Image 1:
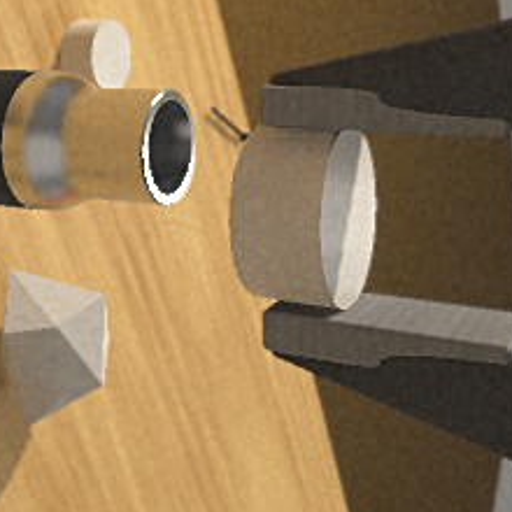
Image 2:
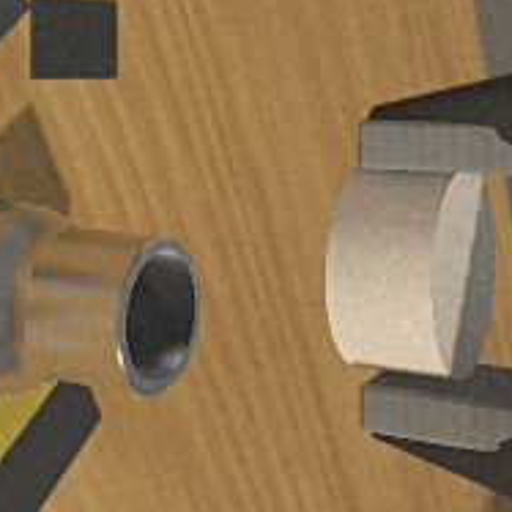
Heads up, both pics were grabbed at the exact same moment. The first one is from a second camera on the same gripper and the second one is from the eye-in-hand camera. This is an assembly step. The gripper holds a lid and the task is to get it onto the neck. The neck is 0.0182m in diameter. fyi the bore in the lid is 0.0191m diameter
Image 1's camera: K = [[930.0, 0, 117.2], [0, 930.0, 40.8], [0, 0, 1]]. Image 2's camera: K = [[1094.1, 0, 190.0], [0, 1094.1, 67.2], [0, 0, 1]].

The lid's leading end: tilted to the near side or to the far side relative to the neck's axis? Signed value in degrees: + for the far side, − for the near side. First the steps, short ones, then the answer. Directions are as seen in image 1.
If it were straight, the lid would be seen about 68° from end-on
It's seen about 68° from end-on
Its rear end leans 68 - 68 = 0°
So: 0
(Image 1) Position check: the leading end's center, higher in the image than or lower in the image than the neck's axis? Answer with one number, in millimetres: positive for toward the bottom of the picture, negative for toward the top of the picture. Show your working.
Leading end at (263,208), neck at (170,147)
Gap along the axis ≈ 20.1 mm
Pushed straight on, it lands at (133,196)
Its miss has a component of 51.5 px toward the bottom of the picture
Scale that way ≈ 6.68 px/mm
Offset = 51.5 / 6.68 = 7.7 mm
So: 7.7
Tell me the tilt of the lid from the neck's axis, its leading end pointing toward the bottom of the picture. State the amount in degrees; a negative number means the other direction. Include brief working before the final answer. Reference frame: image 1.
Leading end at (263,208)
10 mm back along its center line: (335,214)
If it were straight, that would be at (335,214)
The difference has a component of 0.0 px toward the bottom of the picture
At about 7.86 px/mm, that's 0.0 / 7.86 = 0.0 mm
Its rear end leans asin(0.0 / 10) = 0° that way
So: 0
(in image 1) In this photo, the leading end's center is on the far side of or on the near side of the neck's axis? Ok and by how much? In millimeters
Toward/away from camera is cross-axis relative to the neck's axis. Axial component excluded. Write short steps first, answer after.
Image 1: leading end at (263,208), neck at (170,147)
Image 2: leading end at (364,262), neck at (162,315)
Let g be the gap along the axis, d the offset away from image 1's camera, and s the offset downward in image 1
s ≈ 7.7 mm
In image 1 it looks 12.8 mm out along the axis: 0.89 g + 0.46 d - 0.01 s = 12.8
In image 2 it looks 22.3 mm out along the axis: 0.85 g - 0.52 d - 0.05 s = 22.3
Solving: g = 20.1 mm, d = -10.8 mm
So: 10.8 mm to the near side
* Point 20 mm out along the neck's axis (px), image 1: (292,154)
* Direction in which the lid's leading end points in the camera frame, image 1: [-0.86, 0.01, 0.52]
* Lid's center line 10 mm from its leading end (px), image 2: (449,270)
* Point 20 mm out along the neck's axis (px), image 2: (321,336)
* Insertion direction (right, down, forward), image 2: [-0.86, 0.01, 0.52]
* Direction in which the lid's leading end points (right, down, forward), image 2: [-0.86, 0.01, 0.52]
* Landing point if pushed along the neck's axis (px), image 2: (212,249)
